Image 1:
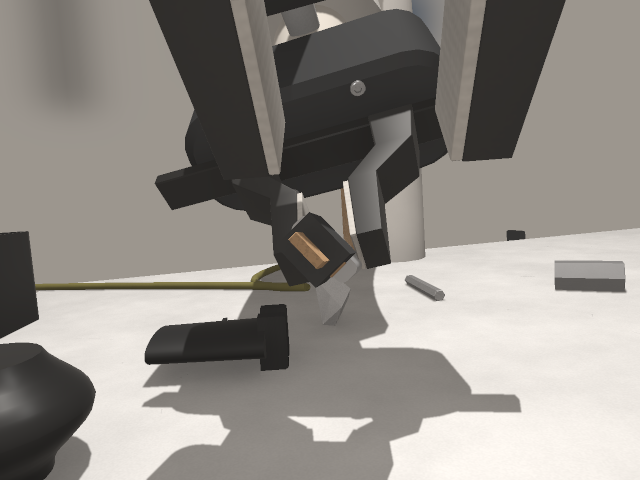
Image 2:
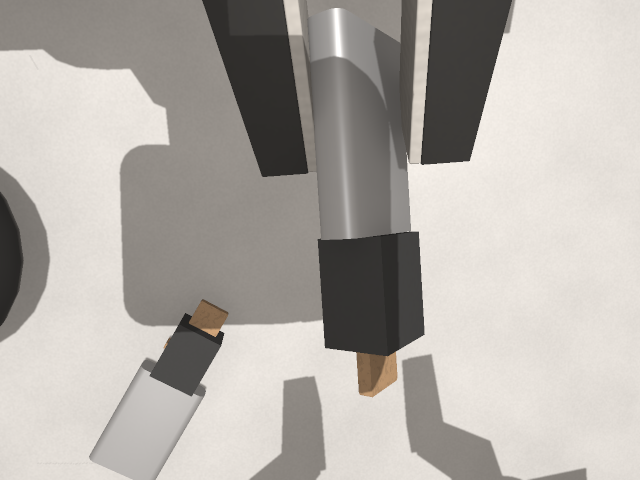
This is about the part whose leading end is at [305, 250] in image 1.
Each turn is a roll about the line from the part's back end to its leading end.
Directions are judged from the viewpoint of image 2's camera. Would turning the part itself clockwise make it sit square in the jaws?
no
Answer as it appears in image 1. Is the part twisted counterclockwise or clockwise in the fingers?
counterclockwise
